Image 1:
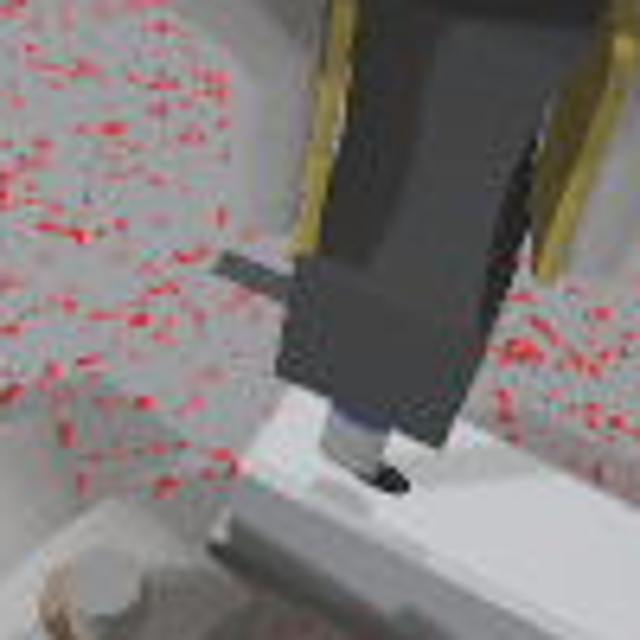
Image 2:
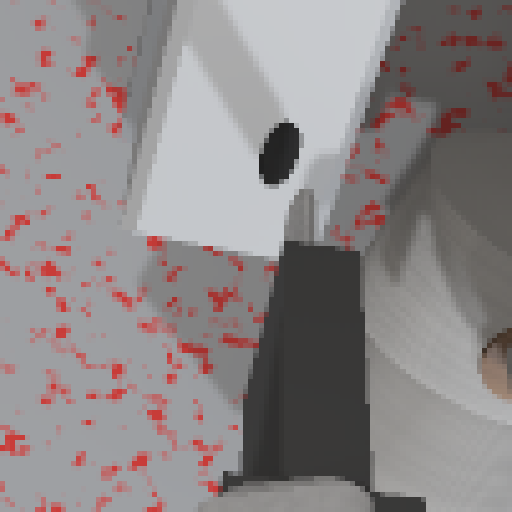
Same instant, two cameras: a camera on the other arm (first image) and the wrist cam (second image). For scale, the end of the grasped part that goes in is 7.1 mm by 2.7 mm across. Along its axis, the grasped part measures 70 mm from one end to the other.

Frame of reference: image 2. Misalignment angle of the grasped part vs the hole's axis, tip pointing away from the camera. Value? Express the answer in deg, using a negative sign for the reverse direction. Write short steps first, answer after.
Tip at x=300, y=215
20 mm back along its center line: x=300, y=379
If it were straight, that would be at x=299, y=382
The difference has a component of 3.4 px towards the camera
At about 8.76 px/mm, that's 3.4 / 8.76 = 0.4 mm
Its rear end leans asin(0.4 / 20) = 1° that way, so its tip points away from the camera
Answer: 1
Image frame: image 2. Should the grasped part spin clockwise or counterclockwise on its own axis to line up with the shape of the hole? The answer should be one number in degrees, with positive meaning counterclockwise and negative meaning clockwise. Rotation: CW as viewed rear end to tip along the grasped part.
-3
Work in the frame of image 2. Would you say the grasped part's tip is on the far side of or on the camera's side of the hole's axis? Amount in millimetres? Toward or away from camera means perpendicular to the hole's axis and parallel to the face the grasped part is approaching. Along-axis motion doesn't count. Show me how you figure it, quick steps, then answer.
Image 2: tip at x=300, y=215, hole at x=279, y=154
Image 1: tip at x=347, y=460, hole at x=377, y=474
Let g be the gap along the axis, d the offset away from image 2's camera, and s the offset to the right in image 2
s ≈ 2.1 mm
In image 2 it looks 5.6 mm out along the axis: 0.63 g + 0.77 d - 0.01 s = 5.6
In image 1 it looks -3.5 mm across the axis (right is positive): -1.0 d + 0.03 s = -3.5
Solving: g = 4.6 mm, d = 3.6 mm
Answer: far side, 3.6 mm
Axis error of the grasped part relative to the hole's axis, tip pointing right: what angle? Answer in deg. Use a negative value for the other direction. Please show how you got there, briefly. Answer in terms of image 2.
Tip at x=300, y=215
20 mm back along its center line: x=300, y=379
If it were straight, that would be at x=299, y=382
The difference has a component of 1.2 px right
At about 12.13 px/mm, that's 1.2 / 12.13 = 0.1 mm
Its rear end leans asin(0.1 / 20) = 0° that way
Answer: 0
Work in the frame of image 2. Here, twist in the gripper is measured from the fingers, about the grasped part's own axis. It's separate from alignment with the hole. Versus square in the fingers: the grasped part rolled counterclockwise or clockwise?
clockwise
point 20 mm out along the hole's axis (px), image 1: x=407, y=373
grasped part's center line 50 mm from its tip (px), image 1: x=439, y=146
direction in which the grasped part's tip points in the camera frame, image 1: [-0.02, 0.51, 0.86]
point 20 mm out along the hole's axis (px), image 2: x=275, y=309
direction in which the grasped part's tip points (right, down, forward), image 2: [-0.01, -0.46, 0.89]
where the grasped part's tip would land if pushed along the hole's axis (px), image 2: x=300, y=184
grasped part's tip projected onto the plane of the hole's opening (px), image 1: x=342, y=480
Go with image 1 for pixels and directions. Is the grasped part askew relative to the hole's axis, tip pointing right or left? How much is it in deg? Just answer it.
left, 1 degree
